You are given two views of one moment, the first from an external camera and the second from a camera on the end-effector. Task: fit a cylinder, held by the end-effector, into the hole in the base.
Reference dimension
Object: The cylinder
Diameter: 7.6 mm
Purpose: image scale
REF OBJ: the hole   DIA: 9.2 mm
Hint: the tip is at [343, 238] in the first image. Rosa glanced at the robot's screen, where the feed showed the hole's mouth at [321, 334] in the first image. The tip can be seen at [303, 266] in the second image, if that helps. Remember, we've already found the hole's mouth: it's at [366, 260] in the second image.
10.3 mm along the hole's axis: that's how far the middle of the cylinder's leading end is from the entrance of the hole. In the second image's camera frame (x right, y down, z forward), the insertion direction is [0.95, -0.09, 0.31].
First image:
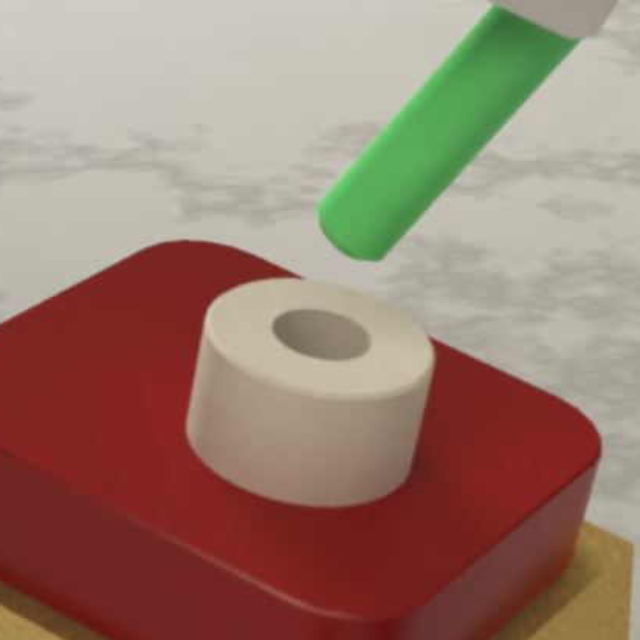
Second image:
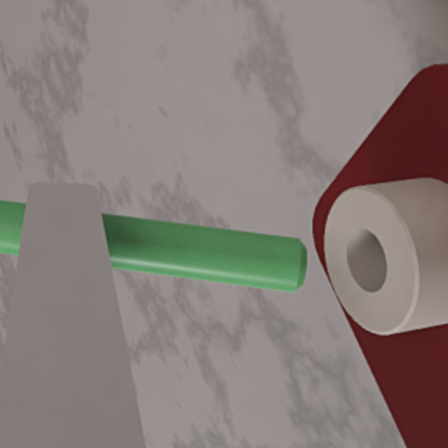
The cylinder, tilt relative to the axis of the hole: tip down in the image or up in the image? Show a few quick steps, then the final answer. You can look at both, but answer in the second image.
Tip at [303, 266]
30 mm back along its center line: [90, 238]
If it were straight, that would be at [101, 298]
The difference has a component of 64.4 px up in the image
At about 7.43 px/mm, that's 64.4 / 7.43 = 8.7 mm
Its tail end leans asin(8.7 / 30) = 17° that way, so its tip points down in the image
Answer: Down

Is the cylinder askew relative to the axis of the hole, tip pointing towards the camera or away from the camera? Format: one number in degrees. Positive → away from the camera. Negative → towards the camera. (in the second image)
-22

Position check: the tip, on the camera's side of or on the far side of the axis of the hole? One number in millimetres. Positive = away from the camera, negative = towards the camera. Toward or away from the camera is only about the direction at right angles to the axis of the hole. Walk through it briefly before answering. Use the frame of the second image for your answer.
The second image: tip at [303, 266], hole at [366, 260]
The first image: tip at [343, 238], hole at [321, 334]
Let g be the gap along the axis, d the offset away from the second image's camera, and s the offset downward in the second image
s ≈ -0.6 mm
In the second image it looks 8.3 mm out along the axis: 0.82 g + 0.57 d = 8.3
In the first image it looks 0.2 mm across the axis (right is positive): 0.77 d - 0.64 s = 0.2
Solving: g = 10.3 mm, d = -0.2 mm
Answer: -0.2

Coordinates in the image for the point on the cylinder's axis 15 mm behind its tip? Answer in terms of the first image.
[450, 119]

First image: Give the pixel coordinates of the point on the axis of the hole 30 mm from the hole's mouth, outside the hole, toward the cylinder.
[383, 33]

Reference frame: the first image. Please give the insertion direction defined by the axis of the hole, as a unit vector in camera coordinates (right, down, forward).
[-0.21, 0.84, 0.51]

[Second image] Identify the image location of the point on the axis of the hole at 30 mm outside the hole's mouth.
[174, 291]

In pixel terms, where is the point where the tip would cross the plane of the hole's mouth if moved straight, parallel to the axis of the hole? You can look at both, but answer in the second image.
[366, 256]

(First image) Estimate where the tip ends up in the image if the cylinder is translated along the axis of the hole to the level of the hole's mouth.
[323, 337]
